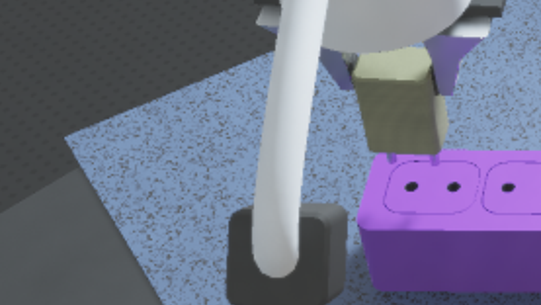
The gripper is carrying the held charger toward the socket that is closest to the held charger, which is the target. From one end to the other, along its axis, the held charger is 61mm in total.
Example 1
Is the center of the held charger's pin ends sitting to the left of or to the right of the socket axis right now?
Left

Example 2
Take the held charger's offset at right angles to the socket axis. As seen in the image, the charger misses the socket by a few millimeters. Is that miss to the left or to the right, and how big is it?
To the left, 5.7 mm

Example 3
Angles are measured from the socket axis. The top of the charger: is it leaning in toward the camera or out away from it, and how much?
In toward the camera, 2 degrees

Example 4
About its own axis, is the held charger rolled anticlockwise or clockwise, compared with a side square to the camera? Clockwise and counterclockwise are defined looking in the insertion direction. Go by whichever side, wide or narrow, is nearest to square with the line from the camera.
Clockwise

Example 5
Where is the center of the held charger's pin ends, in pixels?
[414, 162]

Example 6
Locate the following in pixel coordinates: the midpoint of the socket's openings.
[432, 186]

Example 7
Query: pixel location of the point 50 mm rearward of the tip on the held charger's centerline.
[398, 81]

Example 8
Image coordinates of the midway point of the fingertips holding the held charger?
[398, 88]

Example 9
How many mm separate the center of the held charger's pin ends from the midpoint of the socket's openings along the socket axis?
18.5 mm

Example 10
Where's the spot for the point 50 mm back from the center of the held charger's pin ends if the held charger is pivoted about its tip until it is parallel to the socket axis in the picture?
[397, 78]

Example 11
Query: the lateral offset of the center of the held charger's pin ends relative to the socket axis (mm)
5.8 mm
